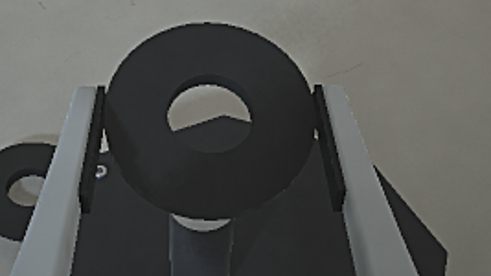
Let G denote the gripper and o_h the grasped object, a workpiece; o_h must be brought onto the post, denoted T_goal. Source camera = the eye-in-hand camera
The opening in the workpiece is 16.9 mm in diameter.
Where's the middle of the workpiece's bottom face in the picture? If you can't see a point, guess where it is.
(209, 122)

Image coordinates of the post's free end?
(202, 203)

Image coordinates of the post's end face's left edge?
(169, 201)

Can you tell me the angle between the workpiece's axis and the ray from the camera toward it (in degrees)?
23°

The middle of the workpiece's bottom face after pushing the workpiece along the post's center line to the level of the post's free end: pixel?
(205, 208)

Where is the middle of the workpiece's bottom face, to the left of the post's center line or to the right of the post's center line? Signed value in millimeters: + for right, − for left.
1

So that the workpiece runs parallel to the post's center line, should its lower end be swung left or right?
Right

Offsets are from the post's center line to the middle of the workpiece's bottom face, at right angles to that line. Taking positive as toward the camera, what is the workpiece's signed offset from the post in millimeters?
+2 mm

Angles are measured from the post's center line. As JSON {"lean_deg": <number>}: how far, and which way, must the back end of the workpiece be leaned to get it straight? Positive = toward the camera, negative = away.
{"lean_deg": -18}

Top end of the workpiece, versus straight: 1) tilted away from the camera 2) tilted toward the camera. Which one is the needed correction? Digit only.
1
